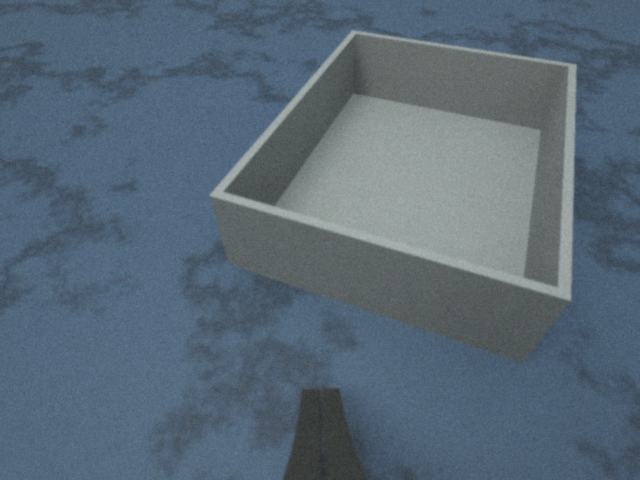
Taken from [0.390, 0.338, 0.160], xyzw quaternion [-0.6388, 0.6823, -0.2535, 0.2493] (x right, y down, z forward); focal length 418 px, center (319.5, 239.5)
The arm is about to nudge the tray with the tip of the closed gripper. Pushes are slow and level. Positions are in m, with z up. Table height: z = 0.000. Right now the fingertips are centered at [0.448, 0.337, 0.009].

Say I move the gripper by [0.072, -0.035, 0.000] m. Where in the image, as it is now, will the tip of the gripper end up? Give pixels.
[385, 243]

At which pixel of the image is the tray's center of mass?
[414, 167]

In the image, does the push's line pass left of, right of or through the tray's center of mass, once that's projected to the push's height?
Through it

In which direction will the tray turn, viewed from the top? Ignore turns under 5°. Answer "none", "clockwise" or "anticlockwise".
none

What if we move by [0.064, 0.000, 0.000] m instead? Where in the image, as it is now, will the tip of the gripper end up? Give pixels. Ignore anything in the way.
[312, 261]

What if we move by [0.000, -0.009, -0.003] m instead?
[344, 400]
